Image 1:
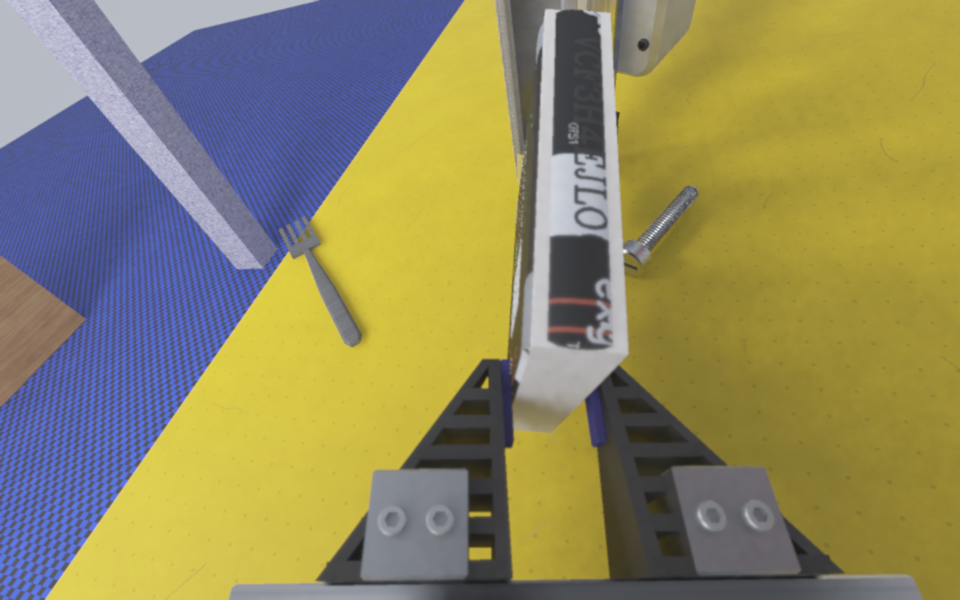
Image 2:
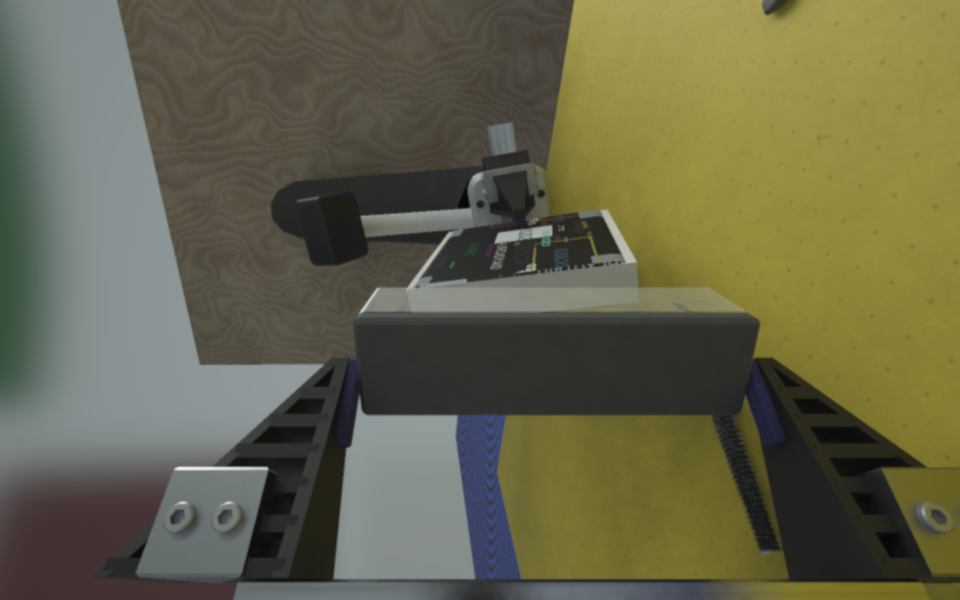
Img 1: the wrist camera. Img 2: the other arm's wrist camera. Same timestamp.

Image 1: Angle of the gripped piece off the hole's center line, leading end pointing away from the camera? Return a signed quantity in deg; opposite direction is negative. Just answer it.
-7.6
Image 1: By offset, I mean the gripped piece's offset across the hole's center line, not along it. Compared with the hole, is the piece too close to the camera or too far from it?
Too close
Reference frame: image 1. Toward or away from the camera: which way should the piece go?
Away from the camera
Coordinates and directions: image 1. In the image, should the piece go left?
Yes
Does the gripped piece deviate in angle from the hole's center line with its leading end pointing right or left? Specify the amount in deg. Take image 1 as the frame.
4.7 deg right
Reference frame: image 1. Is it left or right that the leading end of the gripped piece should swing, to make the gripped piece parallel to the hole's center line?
left
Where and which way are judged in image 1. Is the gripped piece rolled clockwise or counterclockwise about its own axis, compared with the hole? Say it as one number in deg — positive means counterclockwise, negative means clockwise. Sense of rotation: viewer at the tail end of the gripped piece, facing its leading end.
-9.9
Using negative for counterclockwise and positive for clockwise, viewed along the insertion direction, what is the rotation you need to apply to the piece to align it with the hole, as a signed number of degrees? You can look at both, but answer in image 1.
-9.9°
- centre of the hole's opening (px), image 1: [540, 86]
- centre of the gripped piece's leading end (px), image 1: [552, 141]
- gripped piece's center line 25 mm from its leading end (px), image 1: [550, 207]
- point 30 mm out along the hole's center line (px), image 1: [544, 139]
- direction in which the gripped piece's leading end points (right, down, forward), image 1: [0.09, -0.91, 0.42]
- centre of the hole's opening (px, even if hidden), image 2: [541, 330]
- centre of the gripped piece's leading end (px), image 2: [517, 296]
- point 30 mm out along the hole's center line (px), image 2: [530, 295]
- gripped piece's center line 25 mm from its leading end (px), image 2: [520, 272]
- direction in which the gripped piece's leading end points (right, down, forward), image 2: [-0.13, 0.40, -0.91]
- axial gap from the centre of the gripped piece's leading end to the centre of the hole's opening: 0.0360 m
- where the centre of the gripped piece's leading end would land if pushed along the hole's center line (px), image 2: [527, 337]
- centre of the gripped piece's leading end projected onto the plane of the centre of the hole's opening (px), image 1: [546, 75]
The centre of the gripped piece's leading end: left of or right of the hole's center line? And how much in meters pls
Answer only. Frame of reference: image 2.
0.0043 m left
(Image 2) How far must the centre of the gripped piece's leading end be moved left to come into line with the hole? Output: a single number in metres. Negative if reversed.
-0.0043
